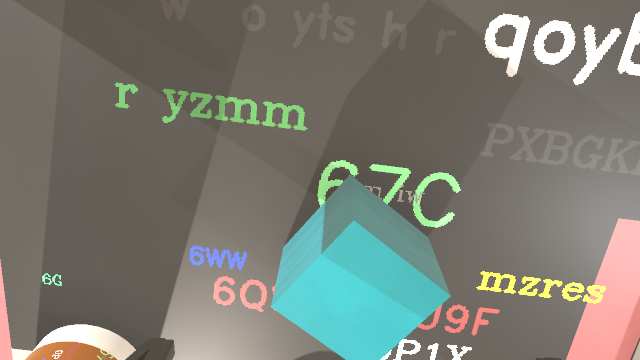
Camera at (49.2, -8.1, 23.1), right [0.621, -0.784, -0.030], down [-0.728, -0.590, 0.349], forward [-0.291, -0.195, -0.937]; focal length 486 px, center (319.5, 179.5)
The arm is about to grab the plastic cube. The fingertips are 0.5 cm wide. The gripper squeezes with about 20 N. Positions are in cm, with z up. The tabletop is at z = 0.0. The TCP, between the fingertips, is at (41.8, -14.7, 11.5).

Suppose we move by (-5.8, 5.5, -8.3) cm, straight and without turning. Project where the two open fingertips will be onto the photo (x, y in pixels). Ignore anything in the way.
(64, 244) and (289, 254)

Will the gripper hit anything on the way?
Yes
